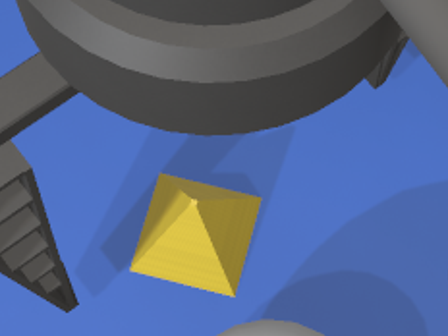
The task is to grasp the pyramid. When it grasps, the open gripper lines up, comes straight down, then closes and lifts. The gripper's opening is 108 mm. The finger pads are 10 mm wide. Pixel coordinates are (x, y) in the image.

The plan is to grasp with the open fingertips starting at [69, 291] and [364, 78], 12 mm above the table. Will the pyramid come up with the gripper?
No
